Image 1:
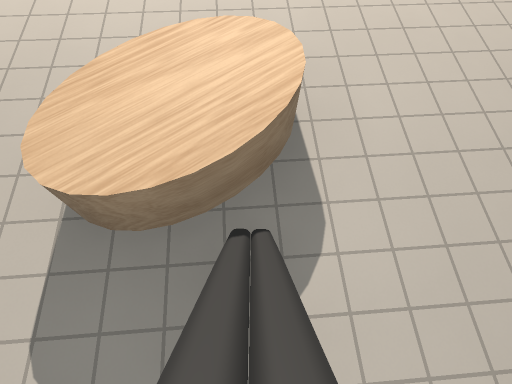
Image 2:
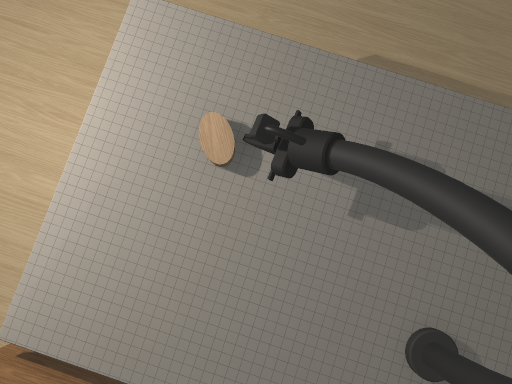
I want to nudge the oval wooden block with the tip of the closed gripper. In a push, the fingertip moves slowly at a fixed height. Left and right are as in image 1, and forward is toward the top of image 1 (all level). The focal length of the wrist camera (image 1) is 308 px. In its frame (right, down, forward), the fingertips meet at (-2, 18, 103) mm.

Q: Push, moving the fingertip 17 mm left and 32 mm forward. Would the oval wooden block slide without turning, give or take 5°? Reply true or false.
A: true
